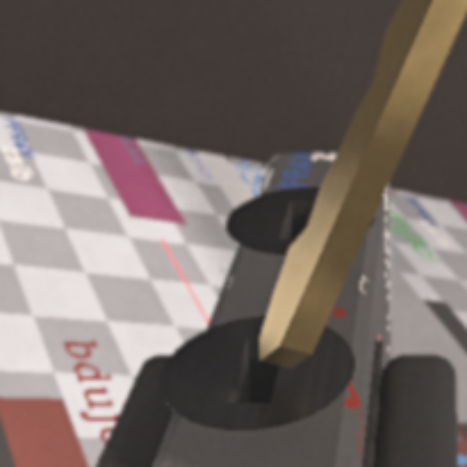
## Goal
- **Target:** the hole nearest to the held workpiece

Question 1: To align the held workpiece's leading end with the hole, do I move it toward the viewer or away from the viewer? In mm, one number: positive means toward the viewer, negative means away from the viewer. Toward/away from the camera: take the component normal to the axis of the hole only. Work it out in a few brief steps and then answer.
Tip at x=275, y=354, hole at x=258, y=368
Gap along the axis ≈ 1.9 mm
Pushed straight in, it lands at x=276, y=380
Its miss has a component of 13.5 px toward the viewer
Scale that way ≈ 8.66 px/mm
Offset = 13.5 / 8.66 = 1.6 mm
Final answer: -1.6

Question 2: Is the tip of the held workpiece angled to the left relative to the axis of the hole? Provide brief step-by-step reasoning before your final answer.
Tip at x=275, y=354
20 mm back along its center line: x=392, y=90
If it were straight, that would be at x=267, y=67
The difference has a component of 123.8 px to the right
At about 15.68 px/mm, that's 123.8 / 15.68 = 7.9 mm
Its tail end leans asin(7.9 / 20) = 23° that way, so its tip points to the left
Final answer: Yes

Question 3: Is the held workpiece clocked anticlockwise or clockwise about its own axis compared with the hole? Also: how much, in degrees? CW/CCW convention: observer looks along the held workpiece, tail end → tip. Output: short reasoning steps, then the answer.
Across its tip, its midline runs from x=259, y=350 to x=290, y=358
Matched to the hole, that would run from x=259, y=348 to x=290, y=360
So it's rolled about 12° anticlockwise
Final answer: Anticlockwise, 12°

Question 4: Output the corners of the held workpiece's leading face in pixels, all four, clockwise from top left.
x=259, y=340, x=289, y=348, x=291, y=368, x=260, y=360

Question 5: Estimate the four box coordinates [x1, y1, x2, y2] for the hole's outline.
[226, 336, 287, 404]

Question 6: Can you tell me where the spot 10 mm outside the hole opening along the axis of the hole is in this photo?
x=254, y=231

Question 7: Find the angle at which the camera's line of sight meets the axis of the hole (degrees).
58°
